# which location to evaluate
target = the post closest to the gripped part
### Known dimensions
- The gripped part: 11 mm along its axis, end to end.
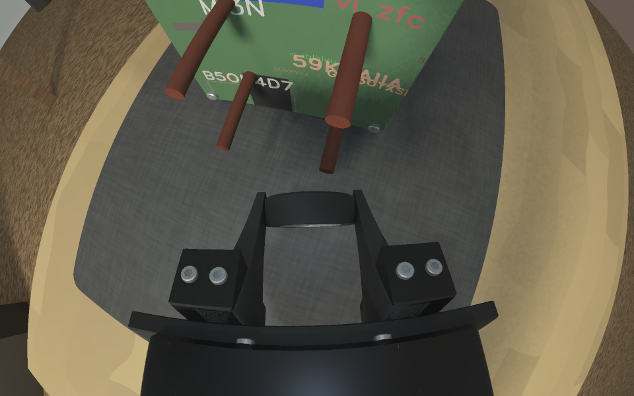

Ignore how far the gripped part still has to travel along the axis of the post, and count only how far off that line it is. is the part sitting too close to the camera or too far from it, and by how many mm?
too far from the camera, 5 mm

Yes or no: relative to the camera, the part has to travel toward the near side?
Yes

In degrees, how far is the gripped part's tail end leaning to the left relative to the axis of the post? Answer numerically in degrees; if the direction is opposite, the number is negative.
-15

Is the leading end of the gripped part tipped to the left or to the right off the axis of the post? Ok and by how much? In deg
15° left

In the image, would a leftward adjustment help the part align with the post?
No
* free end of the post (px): [326, 171]
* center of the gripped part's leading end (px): [309, 198]
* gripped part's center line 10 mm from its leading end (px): [310, 223]
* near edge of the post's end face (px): [326, 169]
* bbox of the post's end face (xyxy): [318, 168, 333, 173]
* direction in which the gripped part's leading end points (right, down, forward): [-0.03, -0.99, 0.15]
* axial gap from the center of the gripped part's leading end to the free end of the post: 11 mm
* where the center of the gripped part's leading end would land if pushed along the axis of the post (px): [316, 172]
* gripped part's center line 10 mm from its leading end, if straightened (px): [303, 222]
